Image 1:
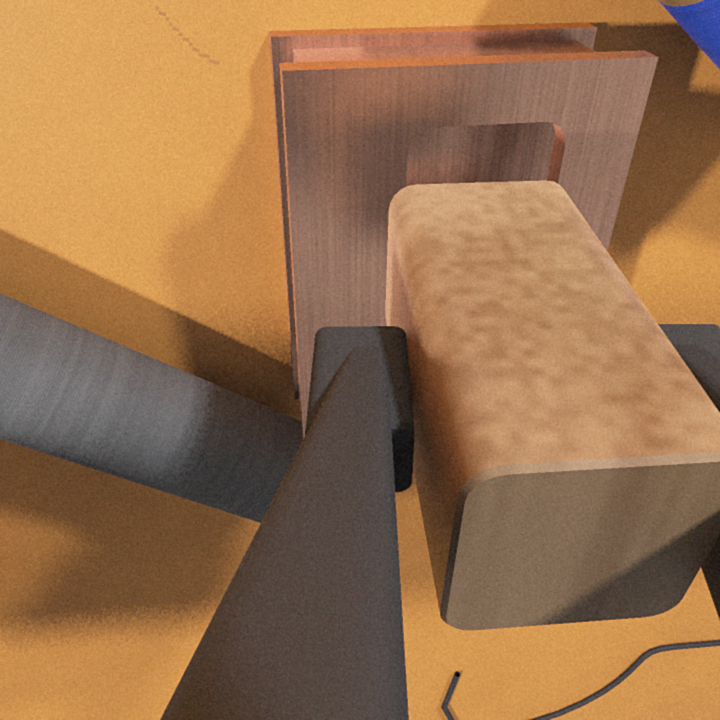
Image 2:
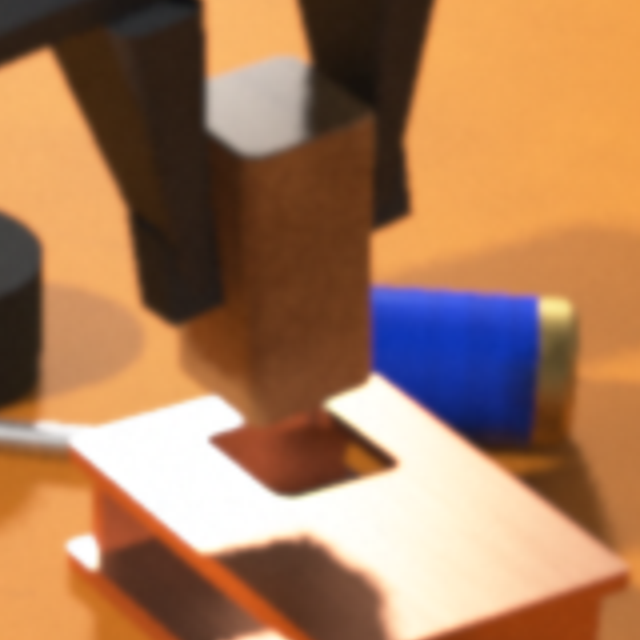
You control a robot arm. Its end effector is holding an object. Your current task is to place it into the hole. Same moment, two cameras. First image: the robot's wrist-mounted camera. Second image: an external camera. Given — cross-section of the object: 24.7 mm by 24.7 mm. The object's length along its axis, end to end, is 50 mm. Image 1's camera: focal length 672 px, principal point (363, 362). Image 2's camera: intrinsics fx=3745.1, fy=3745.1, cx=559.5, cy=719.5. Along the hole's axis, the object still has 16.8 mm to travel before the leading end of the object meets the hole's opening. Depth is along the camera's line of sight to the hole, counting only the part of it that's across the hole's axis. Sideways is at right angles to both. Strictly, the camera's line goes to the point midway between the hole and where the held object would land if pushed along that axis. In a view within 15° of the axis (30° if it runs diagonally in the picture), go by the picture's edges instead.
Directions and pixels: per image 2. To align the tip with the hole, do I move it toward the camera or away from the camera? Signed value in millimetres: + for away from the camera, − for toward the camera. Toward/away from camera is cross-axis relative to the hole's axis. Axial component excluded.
4.8
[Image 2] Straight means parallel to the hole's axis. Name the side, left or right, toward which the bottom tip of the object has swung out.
right
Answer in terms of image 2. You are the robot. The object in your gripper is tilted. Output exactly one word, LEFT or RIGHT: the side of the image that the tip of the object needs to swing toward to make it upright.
LEFT
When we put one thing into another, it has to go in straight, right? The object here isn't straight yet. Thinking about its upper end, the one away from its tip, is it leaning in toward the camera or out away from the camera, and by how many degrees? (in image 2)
In toward the camera, 5.1 degrees.
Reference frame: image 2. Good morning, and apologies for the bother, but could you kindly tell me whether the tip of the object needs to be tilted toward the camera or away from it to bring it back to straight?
Toward
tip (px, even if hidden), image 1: (470, 260)
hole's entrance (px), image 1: (481, 203)
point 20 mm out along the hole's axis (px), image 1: (525, 262)
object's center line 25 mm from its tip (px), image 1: (514, 371)
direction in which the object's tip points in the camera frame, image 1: [-0.08, -0.64, 0.76]
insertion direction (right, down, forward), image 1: [-0.18, -0.61, 0.77]
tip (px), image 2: (275, 374)
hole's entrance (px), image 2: (302, 451)
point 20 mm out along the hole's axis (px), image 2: (309, 345)
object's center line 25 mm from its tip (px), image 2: (272, 243)
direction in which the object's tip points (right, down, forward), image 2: [-0.03, 0.78, 0.63]
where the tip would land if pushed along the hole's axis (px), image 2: (270, 463)
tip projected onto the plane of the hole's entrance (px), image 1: (439, 210)
